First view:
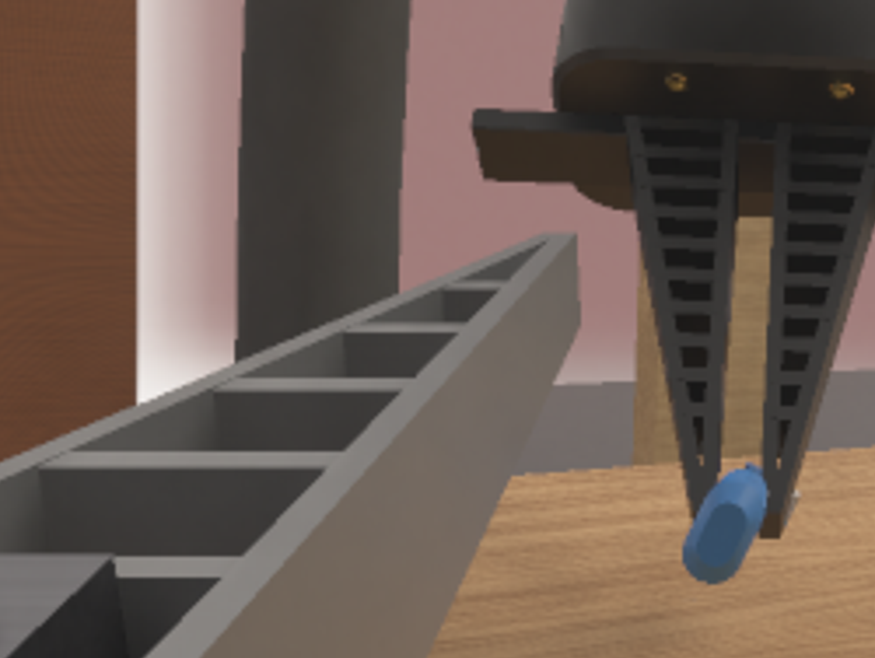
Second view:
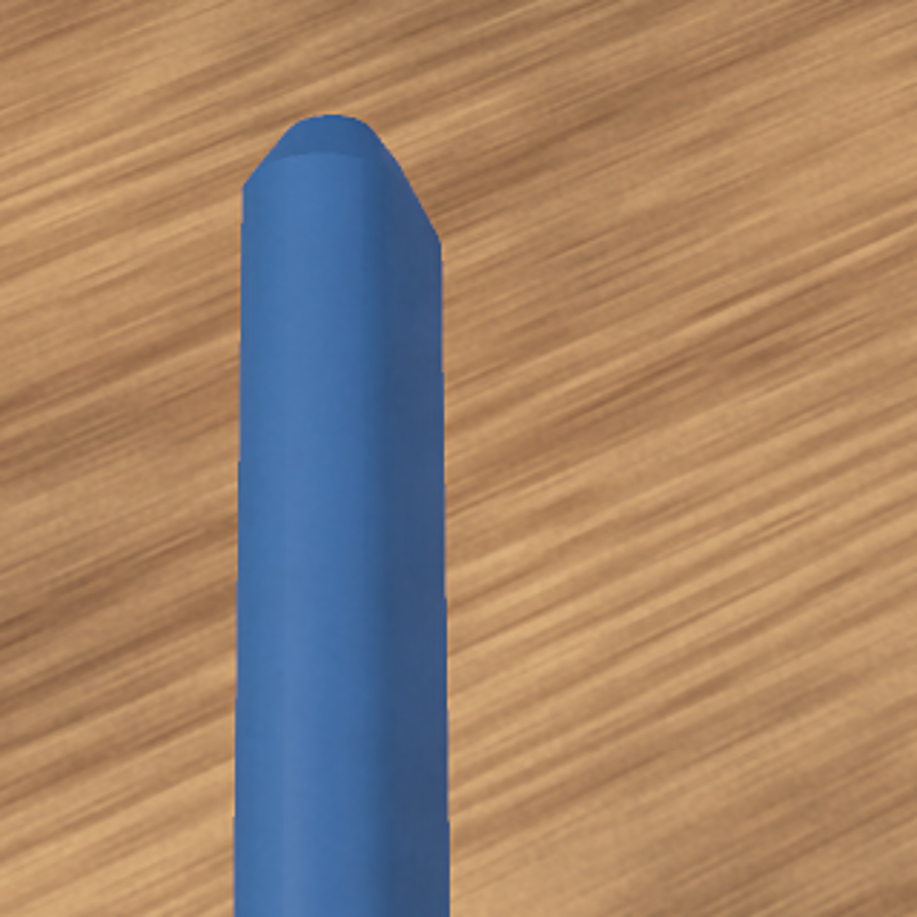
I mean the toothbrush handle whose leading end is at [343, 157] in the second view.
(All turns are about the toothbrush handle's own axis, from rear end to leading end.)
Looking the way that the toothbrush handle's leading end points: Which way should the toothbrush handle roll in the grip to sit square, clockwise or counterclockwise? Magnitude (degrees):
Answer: 24 degrees clockwise
